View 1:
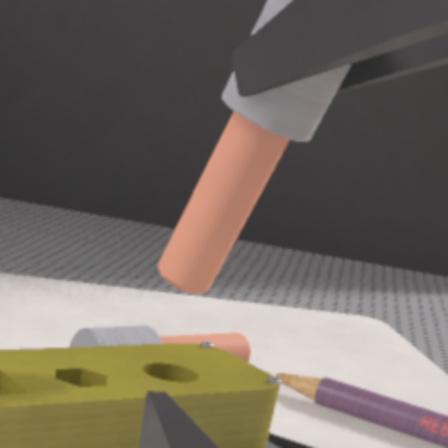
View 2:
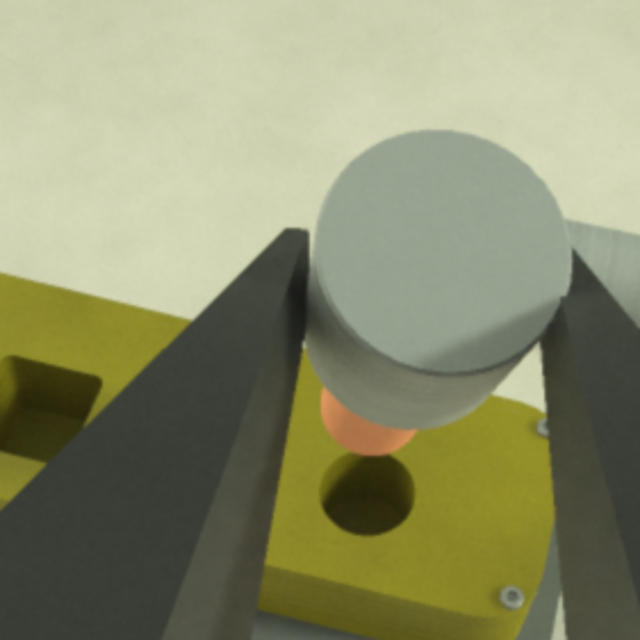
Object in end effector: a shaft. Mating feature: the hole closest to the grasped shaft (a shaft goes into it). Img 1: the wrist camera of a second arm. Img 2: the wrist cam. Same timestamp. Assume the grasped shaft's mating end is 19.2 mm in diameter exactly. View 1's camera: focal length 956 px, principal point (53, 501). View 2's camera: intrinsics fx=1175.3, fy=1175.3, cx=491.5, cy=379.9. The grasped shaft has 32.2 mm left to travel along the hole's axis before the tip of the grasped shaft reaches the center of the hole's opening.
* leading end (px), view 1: (181, 281)
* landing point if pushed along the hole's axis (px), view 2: (364, 483)
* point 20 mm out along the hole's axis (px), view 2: (371, 447)
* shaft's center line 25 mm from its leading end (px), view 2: (385, 377)

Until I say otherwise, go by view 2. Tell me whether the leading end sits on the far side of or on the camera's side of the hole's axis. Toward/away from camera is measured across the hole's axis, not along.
far side

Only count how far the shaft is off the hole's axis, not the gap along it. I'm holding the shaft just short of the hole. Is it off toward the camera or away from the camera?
It's off away from the camera.

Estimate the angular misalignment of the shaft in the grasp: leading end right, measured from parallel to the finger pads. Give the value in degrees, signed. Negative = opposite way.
-7
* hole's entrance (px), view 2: (367, 492)
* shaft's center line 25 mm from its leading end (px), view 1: (215, 214)
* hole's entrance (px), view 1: (170, 372)

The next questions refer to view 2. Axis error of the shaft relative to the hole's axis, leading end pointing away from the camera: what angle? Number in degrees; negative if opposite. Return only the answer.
18

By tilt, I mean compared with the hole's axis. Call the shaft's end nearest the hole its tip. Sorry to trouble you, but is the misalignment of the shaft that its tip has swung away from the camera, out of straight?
Yes
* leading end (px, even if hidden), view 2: (371, 407)
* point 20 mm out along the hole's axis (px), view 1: (180, 317)
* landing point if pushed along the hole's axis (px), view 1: (165, 370)

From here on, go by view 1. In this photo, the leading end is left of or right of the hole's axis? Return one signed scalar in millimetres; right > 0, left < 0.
-2.0

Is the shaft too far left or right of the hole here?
left

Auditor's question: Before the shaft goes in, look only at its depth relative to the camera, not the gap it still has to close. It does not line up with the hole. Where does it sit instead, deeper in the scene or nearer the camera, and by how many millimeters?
Deeper in the scene, 0.8 mm
